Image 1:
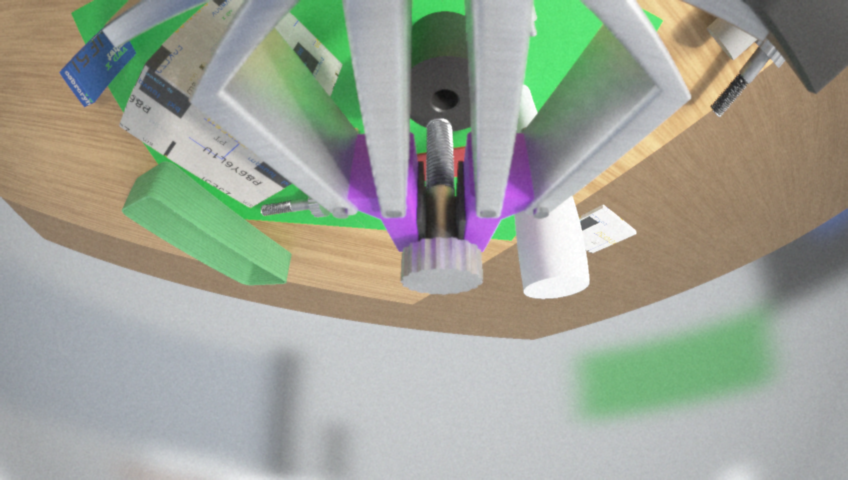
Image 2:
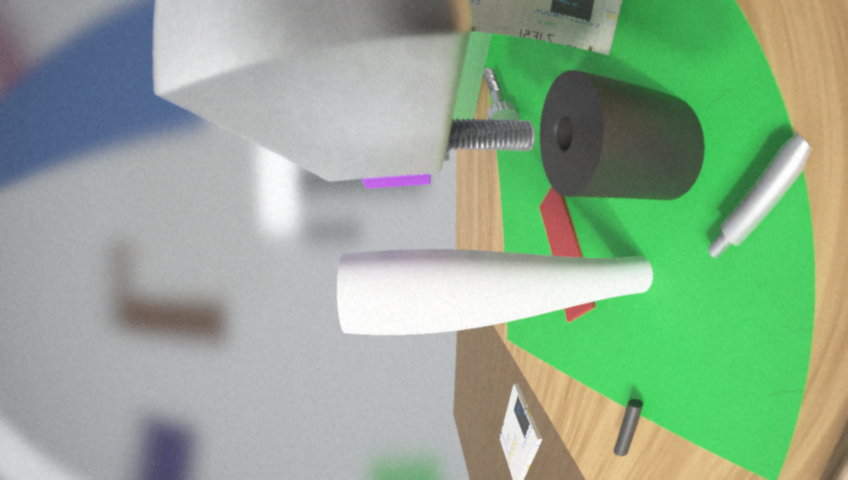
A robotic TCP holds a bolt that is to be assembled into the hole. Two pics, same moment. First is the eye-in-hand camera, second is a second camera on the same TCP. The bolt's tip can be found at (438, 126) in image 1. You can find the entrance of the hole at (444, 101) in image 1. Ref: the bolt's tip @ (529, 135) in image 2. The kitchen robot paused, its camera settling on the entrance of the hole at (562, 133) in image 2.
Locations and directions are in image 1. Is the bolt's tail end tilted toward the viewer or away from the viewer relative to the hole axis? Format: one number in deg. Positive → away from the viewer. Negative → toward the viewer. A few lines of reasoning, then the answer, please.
Leading end at (438, 126)
50 mm back along its center line: (440, 219)
If it were straight, that would be at (438, 217)
The difference has a component of 1.5 px away from the viewer
At about 1.35 px/mm, that's 1.5 / 1.35 = 1.1 mm
Its tail end leans asin(1.1 / 50) = 1° that way, so its leading end points toward the viewer
Final answer: 1
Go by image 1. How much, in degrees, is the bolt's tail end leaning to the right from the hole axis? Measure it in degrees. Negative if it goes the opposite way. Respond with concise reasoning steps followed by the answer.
Leading end at (438, 126)
50 mm back along its center line: (440, 219)
If it were straight, that would be at (438, 217)
The difference has a component of 1.9 px to the right
At about 2.63 px/mm, that's 1.9 / 2.63 = 0.7 mm
Its tail end leans asin(0.7 / 50) = 1° that way, so its leading end points to the left
Final answer: 1
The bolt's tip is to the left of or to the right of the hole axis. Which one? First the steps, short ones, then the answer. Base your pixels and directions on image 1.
Leading end at (438, 126), hole at (444, 101)
Gap along the axis ≈ 10.1 mm
Pushed straight in, it lands at (438, 113)
Its miss has a component of 6.2 px to the left
Scale that way ≈ 2.09 px/mm
Offset = 6.2 / 2.09 = 3.0 mm
Final answer: left
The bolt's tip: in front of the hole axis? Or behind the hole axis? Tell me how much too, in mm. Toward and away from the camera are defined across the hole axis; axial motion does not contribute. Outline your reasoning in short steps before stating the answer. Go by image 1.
Image 1: leading end at (438, 126), hole at (444, 101)
Image 2: leading end at (529, 135), hole at (562, 133)
Let g be the gap along the axis, d the offset away from image 1's camera, and s the offset to the right in image 1
s ≈ -3.0 mm
In image 1 it looks 12.3 mm out along the axis: 0.62 g + 0.79 d + 0.01 s = 12.3
In image 2 it looks 12.7 mm out along the axis: 0.87 g + 0.4 d - 0.29 s = 12.7
Solving: g = 10.0 mm, d = 7.7 mm
Final answer: behind, 7.7 mm
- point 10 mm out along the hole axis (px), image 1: (445, 114)
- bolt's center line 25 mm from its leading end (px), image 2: (464, 134)
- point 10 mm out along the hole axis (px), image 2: (538, 131)
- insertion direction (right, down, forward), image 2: [1.00, -0.03, 0.08]
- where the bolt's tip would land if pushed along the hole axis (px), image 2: (552, 137)
